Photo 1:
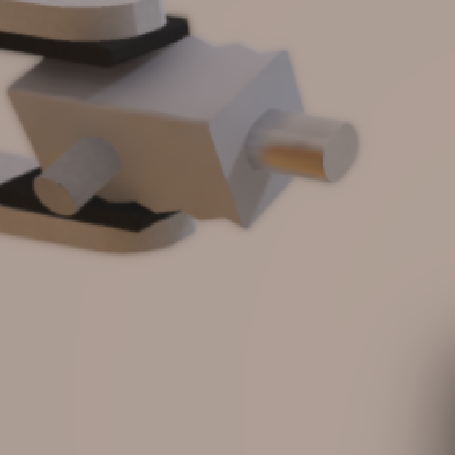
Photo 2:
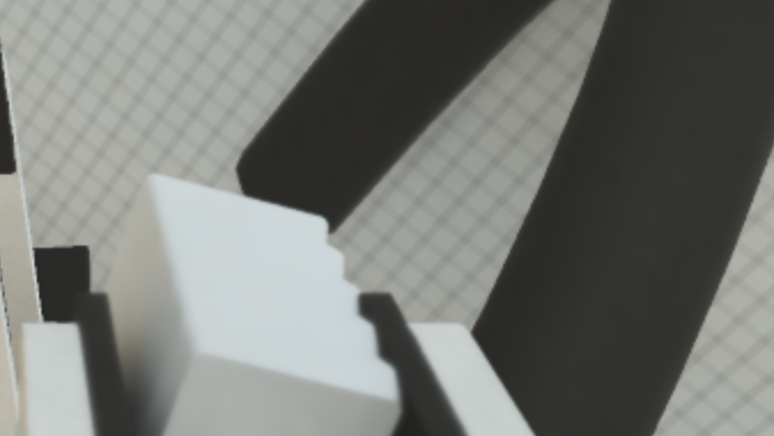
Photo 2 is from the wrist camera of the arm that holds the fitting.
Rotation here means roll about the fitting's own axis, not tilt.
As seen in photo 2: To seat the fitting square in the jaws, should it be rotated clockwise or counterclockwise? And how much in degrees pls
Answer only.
counterclockwise, 16 deg
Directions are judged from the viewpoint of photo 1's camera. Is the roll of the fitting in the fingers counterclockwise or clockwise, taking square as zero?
counterclockwise
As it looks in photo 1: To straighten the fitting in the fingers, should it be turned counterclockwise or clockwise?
clockwise
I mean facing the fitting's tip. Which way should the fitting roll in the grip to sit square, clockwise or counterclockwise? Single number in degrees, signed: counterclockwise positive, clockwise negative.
-16
